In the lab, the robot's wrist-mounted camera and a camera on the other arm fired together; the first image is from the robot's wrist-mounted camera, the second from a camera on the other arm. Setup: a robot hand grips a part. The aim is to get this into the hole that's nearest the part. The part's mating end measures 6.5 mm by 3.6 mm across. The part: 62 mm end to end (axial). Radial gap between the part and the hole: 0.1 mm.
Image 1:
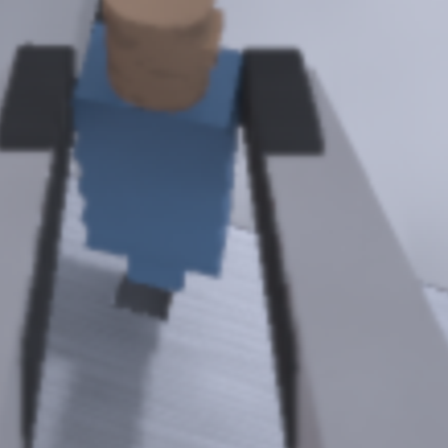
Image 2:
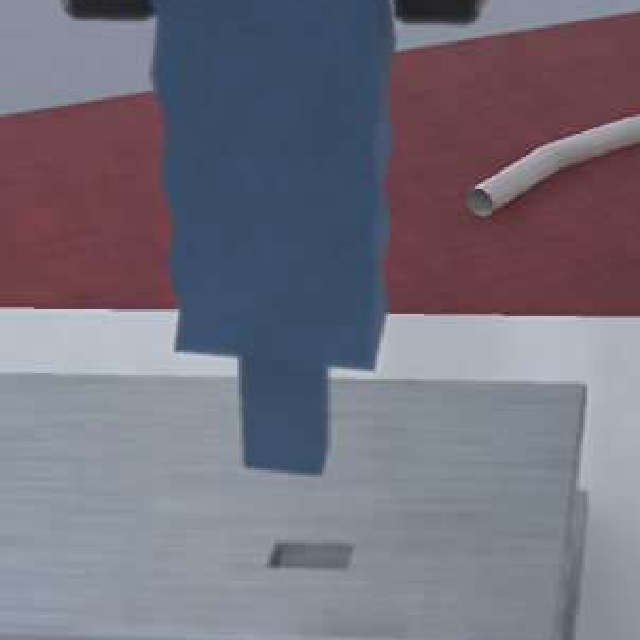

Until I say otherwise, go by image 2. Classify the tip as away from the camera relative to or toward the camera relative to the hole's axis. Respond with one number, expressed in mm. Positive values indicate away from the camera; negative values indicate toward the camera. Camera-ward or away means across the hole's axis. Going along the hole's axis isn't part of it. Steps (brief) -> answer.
Tip at [287, 458], hole at [310, 554]
Gap along the axis ≈ 10.6 mm
Pushed straight in, it lands at [300, 563]
Its miss has a component of 7.7 px toward the camera
Scale that way ≈ 6.55 px/mm
Offset = 7.7 / 6.55 = 1.2 mm
So: -1.2

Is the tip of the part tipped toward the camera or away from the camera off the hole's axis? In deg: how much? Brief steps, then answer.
If it were straight, the part would be seen about 59° from end-on
It's seen about 48° from end-on
Its top leans 59 - 48 = 11° toward the camera, so its tip points away from the camera
So: Away, 11 degrees

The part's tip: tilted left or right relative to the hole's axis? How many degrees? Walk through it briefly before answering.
Tip at [287, 458]
30 mm back along its center line: [279, 140]
If it were straight, that would be at [242, 108]
The difference has a component of 32.7 px right
At about 14.14 px/mm, that's 32.7 / 14.14 = 2.3 mm
Its top leans asin(2.3 / 30) = 4° that way, so its tip points left
So: Left, 4 degrees

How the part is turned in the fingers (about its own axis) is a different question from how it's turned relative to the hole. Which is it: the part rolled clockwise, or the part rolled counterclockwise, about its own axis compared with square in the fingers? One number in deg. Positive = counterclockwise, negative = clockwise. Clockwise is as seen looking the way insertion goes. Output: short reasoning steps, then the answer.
Across its tip, its midline runs from [247, 454] to [326, 462]
Square in the fingers, that would run from [247, 460] to [326, 457]
So it's rolled about 12° clockwise
So: -12

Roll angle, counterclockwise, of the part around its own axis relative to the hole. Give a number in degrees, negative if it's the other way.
2

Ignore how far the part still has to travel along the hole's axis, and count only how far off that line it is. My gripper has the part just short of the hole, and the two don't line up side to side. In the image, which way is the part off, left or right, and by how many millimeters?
Left, 1.0 mm

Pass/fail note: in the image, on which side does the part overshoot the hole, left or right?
Left
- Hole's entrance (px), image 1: [144, 296]
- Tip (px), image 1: [158, 272]
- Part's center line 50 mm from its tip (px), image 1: [158, 60]
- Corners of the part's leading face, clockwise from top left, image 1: [135, 251], [188, 263], [182, 293], [128, 281]
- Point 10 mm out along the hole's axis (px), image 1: [150, 283]
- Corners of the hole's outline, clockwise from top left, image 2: [277, 540], [353, 542], [344, 568], [267, 565]
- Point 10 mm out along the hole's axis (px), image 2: [298, 456]
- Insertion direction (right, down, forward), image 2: [0.03, 0.86, 0.50]
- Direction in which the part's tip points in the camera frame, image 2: [-0.09, 0.76, 0.65]
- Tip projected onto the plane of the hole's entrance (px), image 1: [151, 286]

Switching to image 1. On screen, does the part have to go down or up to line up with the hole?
Down

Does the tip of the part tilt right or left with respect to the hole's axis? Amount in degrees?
Right, 5 degrees
